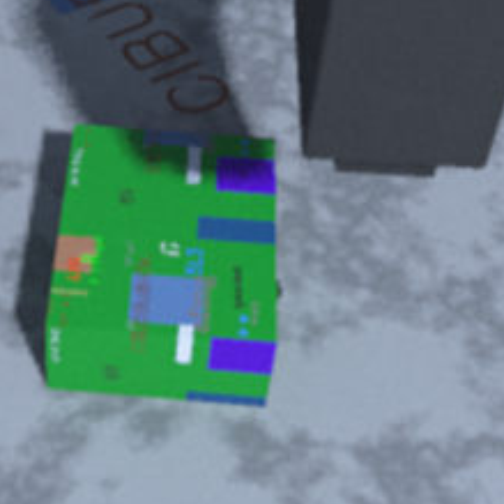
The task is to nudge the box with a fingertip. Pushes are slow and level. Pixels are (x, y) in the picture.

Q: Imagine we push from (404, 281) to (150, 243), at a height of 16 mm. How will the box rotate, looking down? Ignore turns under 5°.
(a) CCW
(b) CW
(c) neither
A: c
